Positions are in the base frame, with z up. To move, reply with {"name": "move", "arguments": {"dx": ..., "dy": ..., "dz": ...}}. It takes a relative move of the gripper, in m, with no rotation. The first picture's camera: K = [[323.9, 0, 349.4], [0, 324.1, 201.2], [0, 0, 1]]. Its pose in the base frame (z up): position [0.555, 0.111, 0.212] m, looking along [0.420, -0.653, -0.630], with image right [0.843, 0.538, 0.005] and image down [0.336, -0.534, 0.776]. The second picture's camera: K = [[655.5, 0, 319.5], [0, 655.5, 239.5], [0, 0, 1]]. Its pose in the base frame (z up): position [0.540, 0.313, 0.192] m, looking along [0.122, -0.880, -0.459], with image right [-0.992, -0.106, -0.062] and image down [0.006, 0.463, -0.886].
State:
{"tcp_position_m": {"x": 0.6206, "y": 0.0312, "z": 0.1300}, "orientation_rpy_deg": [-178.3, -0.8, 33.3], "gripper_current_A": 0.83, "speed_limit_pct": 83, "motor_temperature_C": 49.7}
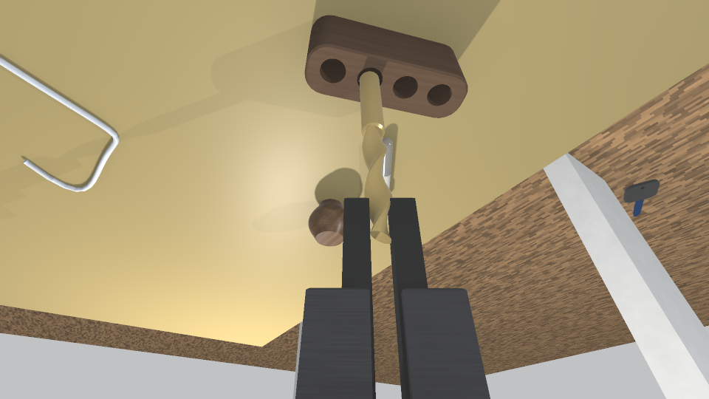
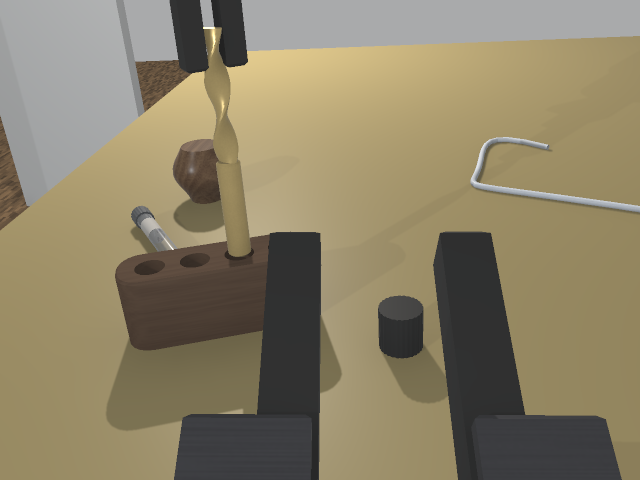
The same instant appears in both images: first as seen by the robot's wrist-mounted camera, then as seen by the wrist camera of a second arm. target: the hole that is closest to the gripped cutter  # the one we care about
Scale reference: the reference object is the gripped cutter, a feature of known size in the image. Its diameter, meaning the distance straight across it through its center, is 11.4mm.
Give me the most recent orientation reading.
[-178.3, -0.8, 33.3]
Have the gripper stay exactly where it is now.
{"name": "move", "arguments": {"dx": 0.0000, "dy": 0.0000, "dz": 0.0000}}
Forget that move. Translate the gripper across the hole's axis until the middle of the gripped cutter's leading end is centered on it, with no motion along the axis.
{"name": "move", "arguments": {"dx": 0.0005, "dy": 0.0001, "dz": 0.0000}}
